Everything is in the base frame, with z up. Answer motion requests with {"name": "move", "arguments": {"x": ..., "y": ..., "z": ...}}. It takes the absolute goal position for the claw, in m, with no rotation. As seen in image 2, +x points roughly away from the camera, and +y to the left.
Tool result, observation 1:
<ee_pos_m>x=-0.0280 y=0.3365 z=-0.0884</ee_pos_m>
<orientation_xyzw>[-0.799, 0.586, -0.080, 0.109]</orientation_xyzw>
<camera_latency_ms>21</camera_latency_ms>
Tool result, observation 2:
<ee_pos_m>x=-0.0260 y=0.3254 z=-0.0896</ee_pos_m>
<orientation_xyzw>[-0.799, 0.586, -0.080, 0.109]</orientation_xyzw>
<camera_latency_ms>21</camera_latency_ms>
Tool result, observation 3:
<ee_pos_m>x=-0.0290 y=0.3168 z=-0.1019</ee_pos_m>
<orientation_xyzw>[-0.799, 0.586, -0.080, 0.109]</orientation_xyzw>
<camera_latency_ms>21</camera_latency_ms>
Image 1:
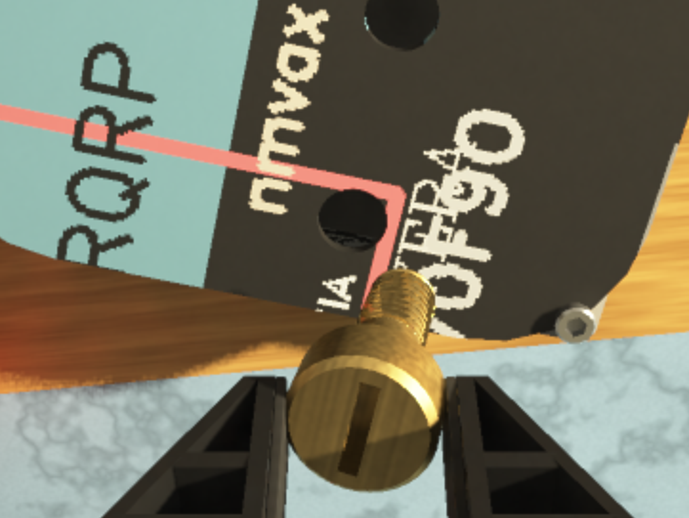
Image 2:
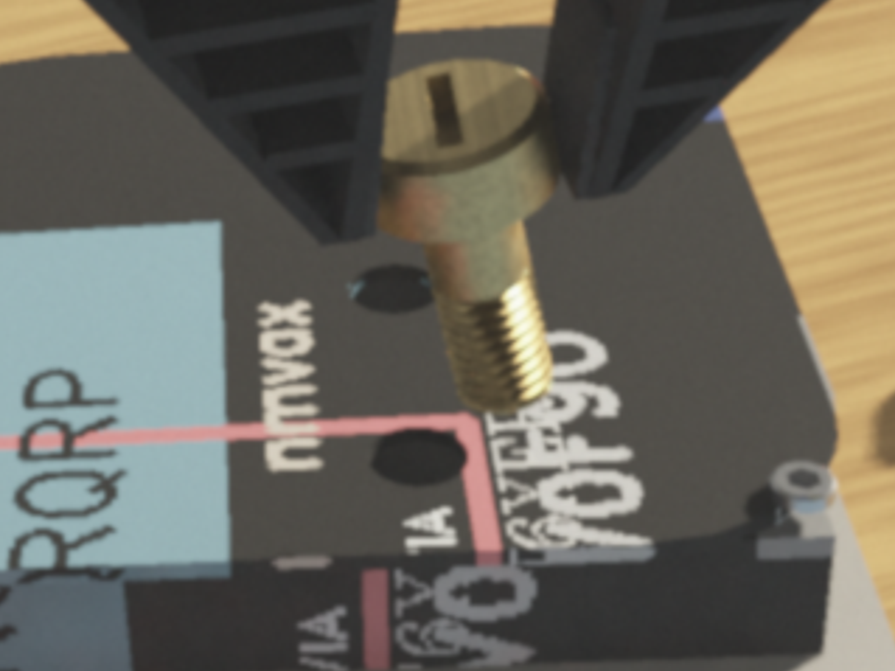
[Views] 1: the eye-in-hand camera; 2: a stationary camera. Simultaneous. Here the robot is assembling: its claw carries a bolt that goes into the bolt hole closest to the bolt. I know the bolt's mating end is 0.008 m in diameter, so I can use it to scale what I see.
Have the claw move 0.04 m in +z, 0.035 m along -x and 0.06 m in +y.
{"name": "move", "arguments": {"x": -0.0640, "y": 0.3768, "z": -0.0619}}
